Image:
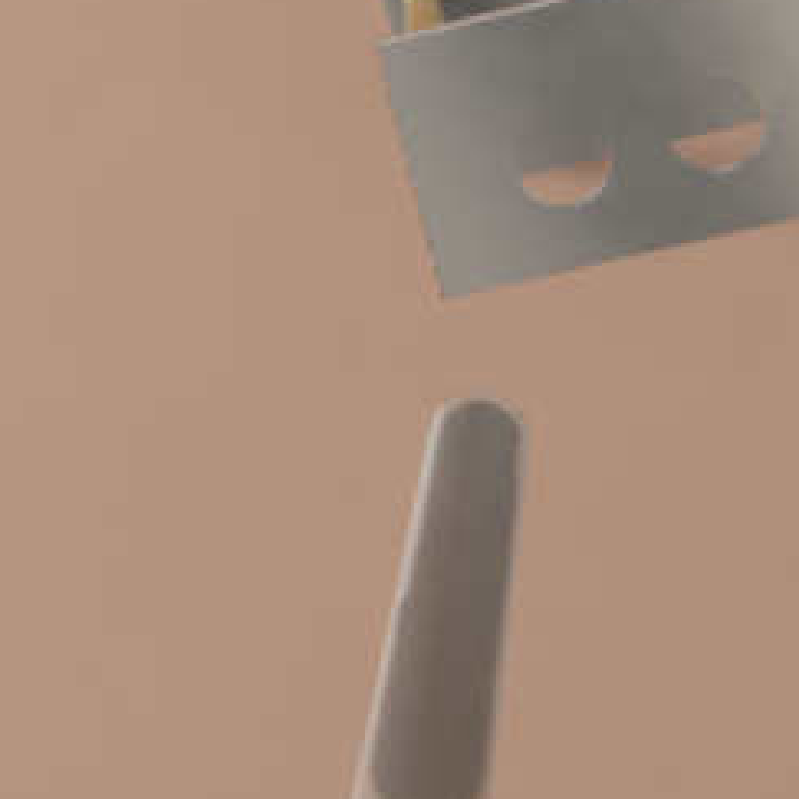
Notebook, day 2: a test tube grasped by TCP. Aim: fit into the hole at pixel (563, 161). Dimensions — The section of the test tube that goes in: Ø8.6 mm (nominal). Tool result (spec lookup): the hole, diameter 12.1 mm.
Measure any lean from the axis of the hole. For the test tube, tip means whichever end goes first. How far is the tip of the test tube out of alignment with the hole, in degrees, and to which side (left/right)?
6.1 degrees, right
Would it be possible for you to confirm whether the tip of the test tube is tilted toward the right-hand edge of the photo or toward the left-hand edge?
It is tilted toward the right-hand edge.
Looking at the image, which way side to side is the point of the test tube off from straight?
Right
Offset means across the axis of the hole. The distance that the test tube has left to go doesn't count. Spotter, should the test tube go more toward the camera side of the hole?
No
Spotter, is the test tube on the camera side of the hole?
Yes
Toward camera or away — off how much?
6 mm toward the camera.
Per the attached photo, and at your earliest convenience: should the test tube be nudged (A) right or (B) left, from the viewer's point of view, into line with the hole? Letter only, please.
A
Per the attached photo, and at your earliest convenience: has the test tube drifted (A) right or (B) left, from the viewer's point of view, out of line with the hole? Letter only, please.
B
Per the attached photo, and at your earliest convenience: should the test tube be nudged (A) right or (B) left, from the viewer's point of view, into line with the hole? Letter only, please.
A
